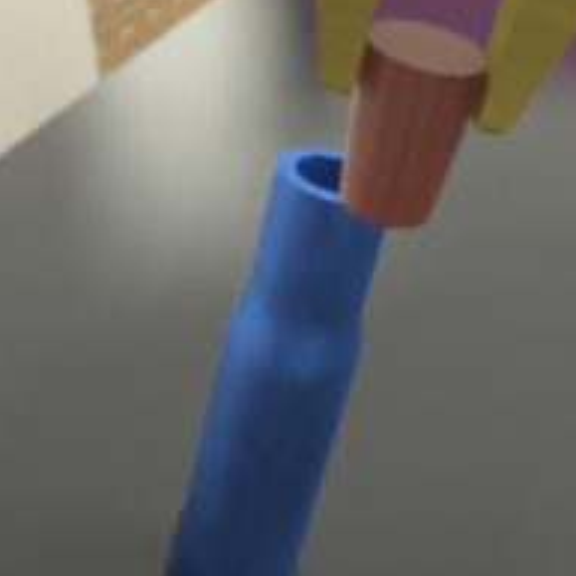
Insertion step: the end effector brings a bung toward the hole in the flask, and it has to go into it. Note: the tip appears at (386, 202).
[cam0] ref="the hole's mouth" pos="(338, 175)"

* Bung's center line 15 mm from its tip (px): (409, 114)
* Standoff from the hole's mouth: 15.7 mm

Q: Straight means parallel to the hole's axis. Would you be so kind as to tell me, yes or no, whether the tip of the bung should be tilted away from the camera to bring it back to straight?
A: No

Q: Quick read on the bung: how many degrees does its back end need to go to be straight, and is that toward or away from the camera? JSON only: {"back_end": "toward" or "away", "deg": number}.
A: {"back_end": "away", "deg": 6}

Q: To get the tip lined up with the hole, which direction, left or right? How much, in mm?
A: 9.0 mm left

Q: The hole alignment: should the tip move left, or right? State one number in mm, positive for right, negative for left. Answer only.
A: -9.0

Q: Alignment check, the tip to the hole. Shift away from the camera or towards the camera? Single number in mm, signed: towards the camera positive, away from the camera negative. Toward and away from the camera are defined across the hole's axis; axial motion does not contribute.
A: -40.5
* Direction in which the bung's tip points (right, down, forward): [-0.28, 0.84, 0.47]
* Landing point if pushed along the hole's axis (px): (361, 289)
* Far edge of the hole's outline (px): (343, 159)
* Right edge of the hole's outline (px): (380, 186)
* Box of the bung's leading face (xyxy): [339, 177, 432, 228]
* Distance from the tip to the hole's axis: 41.4 mm
